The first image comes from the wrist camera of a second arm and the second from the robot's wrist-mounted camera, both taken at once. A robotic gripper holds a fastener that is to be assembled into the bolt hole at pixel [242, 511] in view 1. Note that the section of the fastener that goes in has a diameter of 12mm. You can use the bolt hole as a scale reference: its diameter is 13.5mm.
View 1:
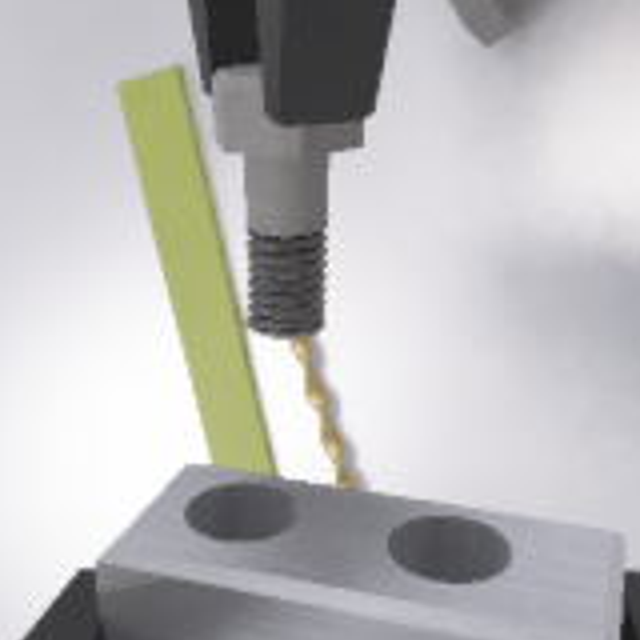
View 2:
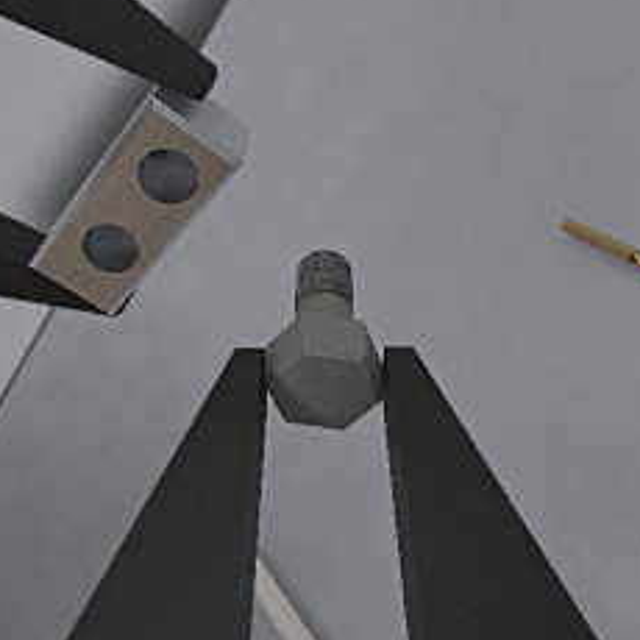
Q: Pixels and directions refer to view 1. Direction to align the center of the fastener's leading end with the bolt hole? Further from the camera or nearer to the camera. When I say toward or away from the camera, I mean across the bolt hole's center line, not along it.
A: nearer
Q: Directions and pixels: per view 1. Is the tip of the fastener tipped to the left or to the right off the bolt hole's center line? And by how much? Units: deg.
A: 0 degrees
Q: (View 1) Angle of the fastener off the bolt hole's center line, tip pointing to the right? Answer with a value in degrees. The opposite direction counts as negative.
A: 0
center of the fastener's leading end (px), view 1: (286, 326)
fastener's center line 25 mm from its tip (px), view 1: (286, 155)
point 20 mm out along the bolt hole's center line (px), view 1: (237, 351)
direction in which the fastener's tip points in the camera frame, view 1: [0.00, 0.91, 0.42]
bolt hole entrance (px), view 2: (168, 176)
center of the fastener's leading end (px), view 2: (324, 270)
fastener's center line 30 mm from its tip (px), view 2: (323, 368)
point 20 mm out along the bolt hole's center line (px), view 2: (148, 225)
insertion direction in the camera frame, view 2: [0.05, -0.51, 0.86]
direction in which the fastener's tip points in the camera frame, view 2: [0.06, -0.52, 0.85]
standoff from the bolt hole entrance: 8.9 mm
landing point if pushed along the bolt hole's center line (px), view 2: (324, 248)
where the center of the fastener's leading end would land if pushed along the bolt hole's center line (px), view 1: (287, 381)
